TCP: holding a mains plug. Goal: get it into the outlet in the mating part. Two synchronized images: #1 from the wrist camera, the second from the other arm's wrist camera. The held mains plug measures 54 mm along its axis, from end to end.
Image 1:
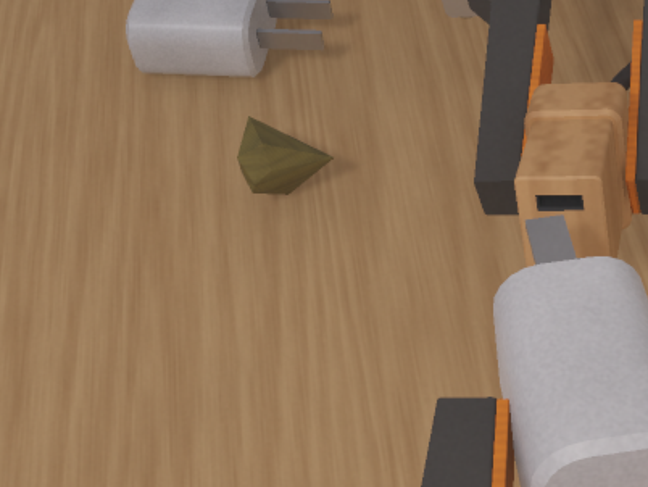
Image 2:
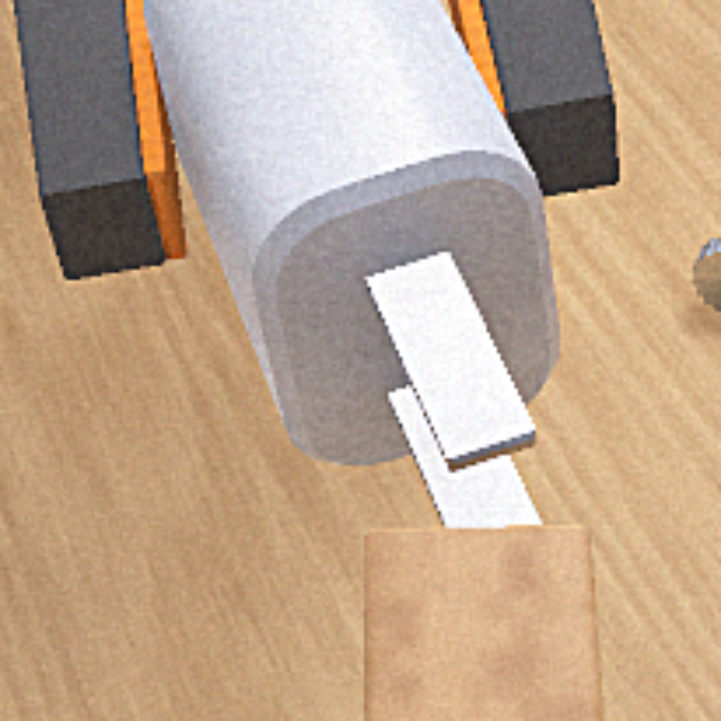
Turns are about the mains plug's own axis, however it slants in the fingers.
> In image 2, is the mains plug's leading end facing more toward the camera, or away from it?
toward
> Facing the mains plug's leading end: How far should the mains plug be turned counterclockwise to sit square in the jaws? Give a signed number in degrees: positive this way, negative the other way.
-1
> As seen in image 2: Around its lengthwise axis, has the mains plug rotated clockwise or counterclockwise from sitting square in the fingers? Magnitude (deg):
counterclockwise, 1°
